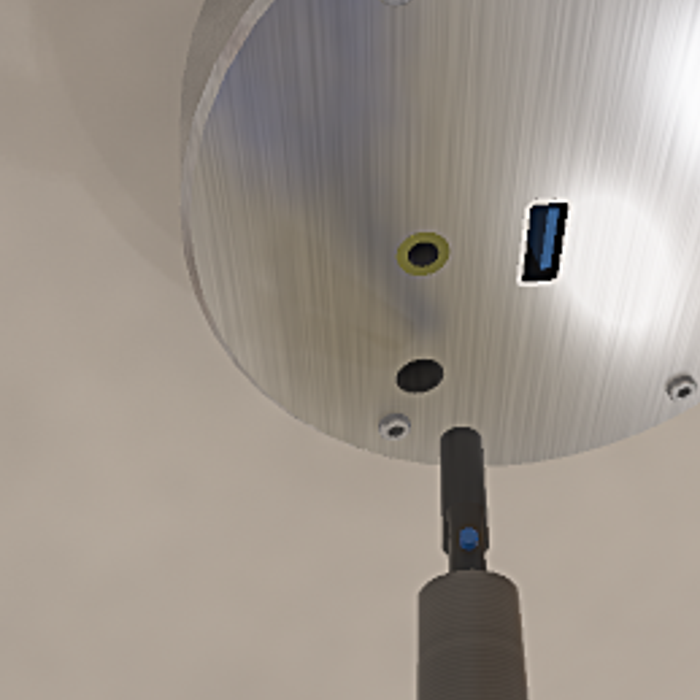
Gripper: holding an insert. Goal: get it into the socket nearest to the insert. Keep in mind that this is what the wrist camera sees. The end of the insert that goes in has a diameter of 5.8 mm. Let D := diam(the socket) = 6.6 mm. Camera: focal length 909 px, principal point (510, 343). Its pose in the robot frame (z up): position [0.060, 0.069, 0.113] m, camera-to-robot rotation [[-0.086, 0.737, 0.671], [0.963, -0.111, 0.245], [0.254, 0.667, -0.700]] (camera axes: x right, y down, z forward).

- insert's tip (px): (461, 440)
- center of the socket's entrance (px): (420, 376)
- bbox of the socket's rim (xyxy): [397, 359, 442, 393]
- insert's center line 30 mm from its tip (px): (470, 643)
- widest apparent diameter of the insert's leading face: 43 px
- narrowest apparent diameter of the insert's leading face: 28 px
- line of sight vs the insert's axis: 48.8°
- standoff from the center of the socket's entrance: 12.0 mm
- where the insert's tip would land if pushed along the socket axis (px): (443, 378)
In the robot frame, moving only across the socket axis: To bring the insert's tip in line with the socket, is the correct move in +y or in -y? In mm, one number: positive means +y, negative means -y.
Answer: -3.4
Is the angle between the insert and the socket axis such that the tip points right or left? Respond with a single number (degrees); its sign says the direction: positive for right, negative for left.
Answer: 10.3
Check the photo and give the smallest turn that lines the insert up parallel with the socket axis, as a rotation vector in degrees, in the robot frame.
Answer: [-10, 0, 0]
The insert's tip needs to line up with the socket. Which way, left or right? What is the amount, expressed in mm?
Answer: left, 3.1 mm
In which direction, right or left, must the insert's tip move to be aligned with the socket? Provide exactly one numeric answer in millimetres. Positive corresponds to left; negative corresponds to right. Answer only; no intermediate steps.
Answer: 3.1
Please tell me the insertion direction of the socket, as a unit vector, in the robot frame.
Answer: [0.00, 0.00, -1.00]
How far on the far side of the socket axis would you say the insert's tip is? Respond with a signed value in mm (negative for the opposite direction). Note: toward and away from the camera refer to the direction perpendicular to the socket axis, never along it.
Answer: 1.7
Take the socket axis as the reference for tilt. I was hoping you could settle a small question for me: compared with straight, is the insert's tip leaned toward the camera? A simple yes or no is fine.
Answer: No
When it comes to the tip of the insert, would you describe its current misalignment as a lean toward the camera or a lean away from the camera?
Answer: Away
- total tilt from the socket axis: 10.5°
